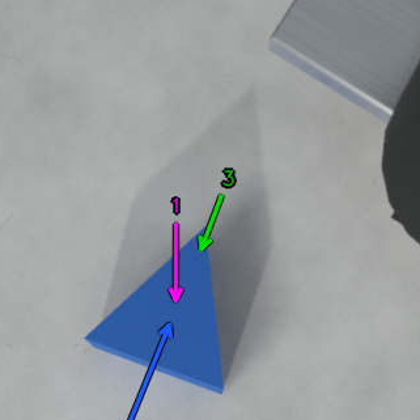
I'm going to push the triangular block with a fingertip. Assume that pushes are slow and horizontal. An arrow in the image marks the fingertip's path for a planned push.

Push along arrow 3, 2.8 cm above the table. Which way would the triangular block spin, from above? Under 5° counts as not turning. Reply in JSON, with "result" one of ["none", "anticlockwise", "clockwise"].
{"result": "none"}
